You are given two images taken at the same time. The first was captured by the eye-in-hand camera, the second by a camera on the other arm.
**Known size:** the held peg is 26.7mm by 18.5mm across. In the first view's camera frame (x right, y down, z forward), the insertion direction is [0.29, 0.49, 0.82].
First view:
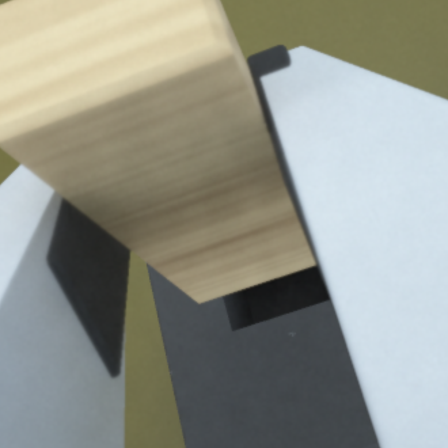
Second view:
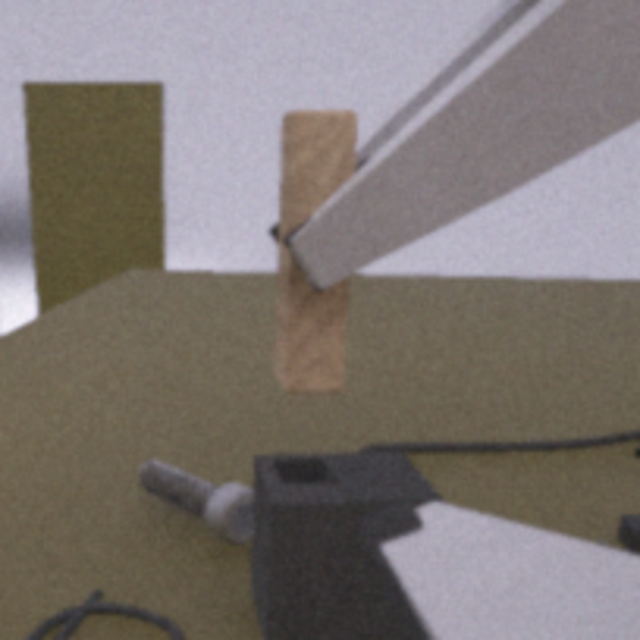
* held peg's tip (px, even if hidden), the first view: (249,241)
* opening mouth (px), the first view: (273,275)
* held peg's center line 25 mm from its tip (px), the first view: (220,201)
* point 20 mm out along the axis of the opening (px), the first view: (257,253)
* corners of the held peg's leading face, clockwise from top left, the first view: (186,224), (292,187), (318,259), (204,297)
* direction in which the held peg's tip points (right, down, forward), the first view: [0.29, 0.49, 0.82]
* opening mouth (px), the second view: (303,470)
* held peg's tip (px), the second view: (307,384)
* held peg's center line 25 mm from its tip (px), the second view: (310,308)
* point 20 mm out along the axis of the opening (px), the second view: (306,413)
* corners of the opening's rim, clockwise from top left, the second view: (271,459), (323,458), (338,482), (281,483)
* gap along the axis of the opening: 29.8 mm
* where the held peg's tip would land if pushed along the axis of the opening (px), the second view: (303,470)
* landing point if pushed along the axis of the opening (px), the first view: (274,275)
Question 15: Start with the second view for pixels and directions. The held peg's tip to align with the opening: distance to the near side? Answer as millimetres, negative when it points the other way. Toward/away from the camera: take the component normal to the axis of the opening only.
0.1
